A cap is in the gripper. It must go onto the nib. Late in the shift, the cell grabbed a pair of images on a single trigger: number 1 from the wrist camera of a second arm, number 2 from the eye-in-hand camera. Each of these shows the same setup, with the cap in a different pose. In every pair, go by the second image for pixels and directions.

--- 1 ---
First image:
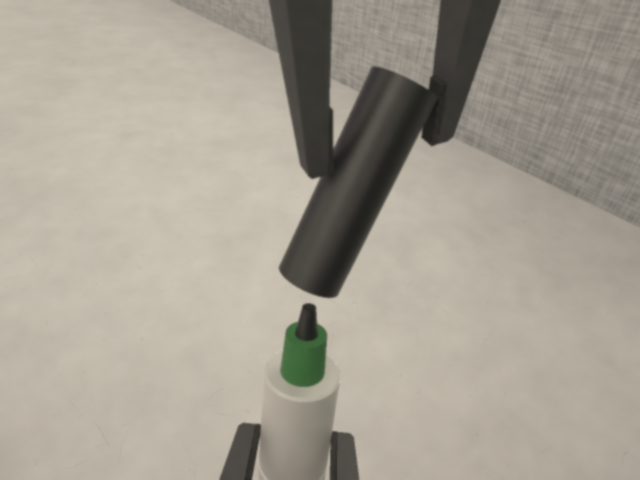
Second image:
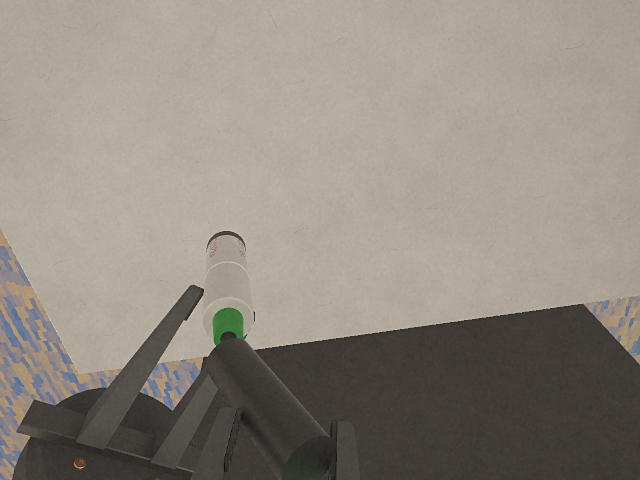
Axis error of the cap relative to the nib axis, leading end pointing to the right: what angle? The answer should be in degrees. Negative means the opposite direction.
-22

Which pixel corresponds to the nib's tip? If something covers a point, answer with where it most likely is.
(228, 351)

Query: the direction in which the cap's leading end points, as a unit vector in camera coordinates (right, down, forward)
[-0.57, -0.30, 0.77]

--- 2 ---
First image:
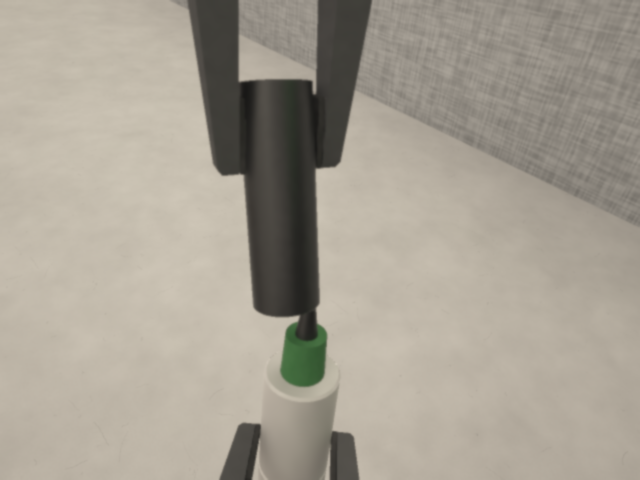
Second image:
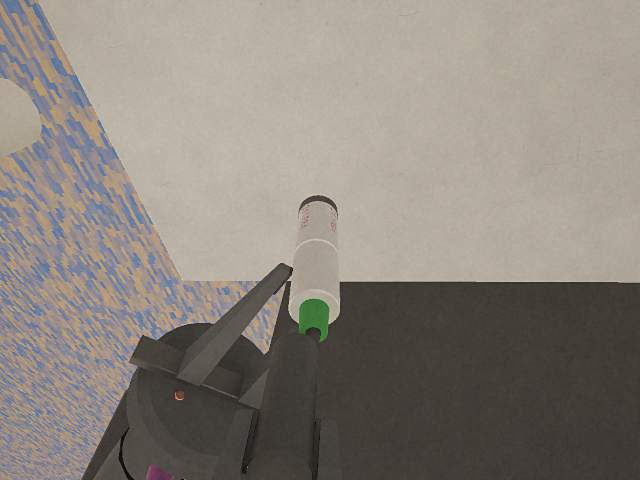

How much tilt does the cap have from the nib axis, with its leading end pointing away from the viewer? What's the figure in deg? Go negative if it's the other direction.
+13

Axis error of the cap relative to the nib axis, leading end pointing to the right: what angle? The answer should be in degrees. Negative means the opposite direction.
+2

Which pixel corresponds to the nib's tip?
(312, 349)

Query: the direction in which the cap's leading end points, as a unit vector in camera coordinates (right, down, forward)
[0.02, -0.34, 0.94]

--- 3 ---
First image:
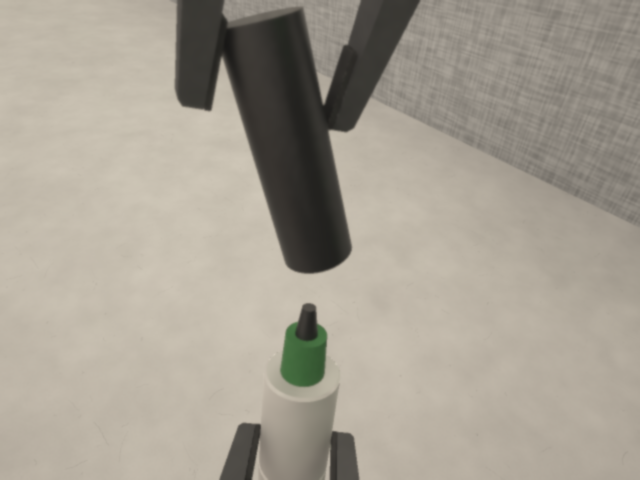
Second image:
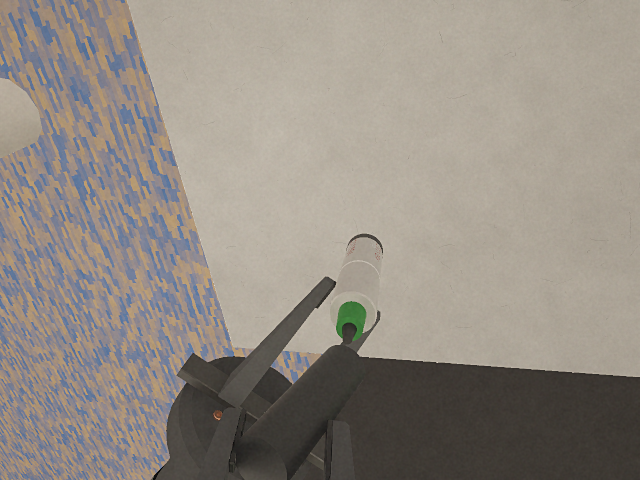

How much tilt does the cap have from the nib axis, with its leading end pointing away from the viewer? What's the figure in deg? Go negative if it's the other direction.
+1

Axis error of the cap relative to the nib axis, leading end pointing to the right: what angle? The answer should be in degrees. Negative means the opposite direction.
+18

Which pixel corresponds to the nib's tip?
(347, 340)

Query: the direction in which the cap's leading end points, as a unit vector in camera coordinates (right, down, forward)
[0.45, -0.22, 0.87]

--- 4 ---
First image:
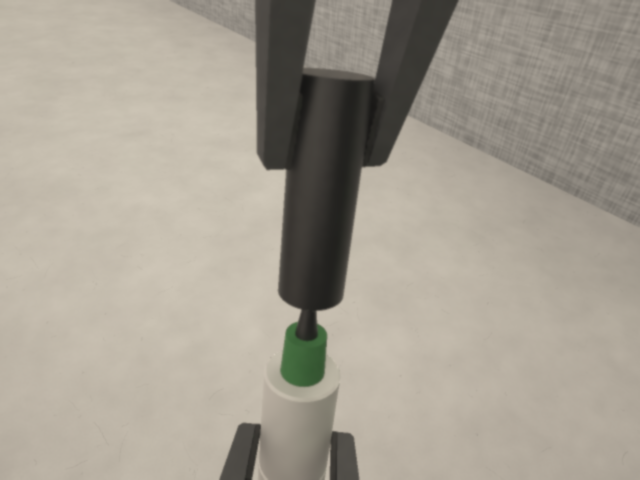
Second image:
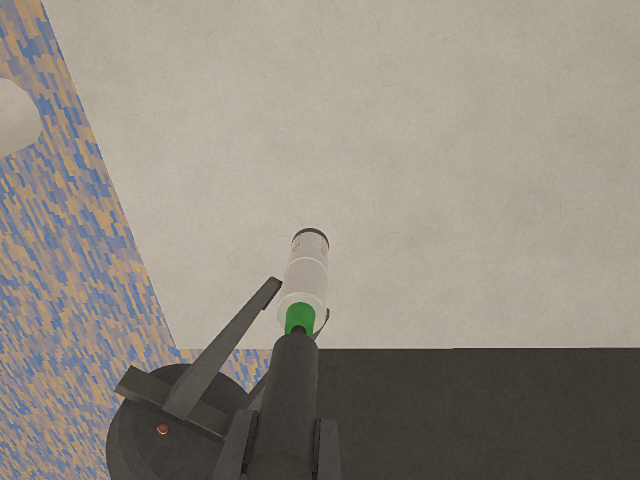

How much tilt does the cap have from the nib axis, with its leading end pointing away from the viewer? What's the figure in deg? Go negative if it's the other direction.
0

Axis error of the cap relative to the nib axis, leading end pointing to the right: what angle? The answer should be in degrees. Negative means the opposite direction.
0

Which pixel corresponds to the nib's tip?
(296, 344)

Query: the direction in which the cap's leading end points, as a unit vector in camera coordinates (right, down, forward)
[0.02, -0.34, 0.94]

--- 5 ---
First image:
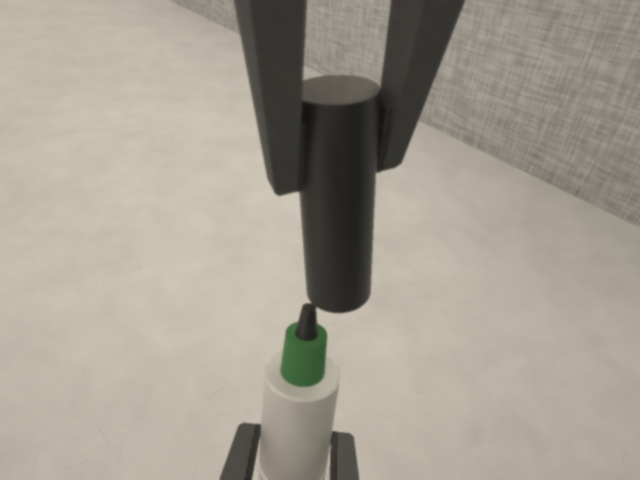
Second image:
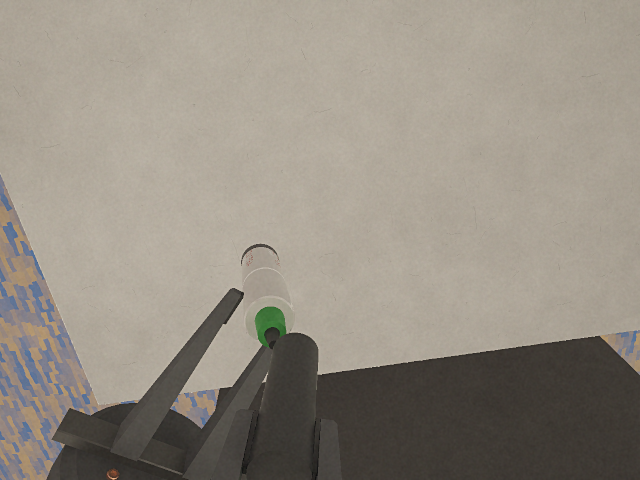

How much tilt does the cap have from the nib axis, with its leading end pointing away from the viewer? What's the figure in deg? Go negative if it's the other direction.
-4

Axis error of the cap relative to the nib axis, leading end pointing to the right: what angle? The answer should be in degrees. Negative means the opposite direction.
+13

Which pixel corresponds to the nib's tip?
(273, 345)

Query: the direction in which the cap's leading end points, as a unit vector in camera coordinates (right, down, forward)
[0.02, -0.34, 0.94]
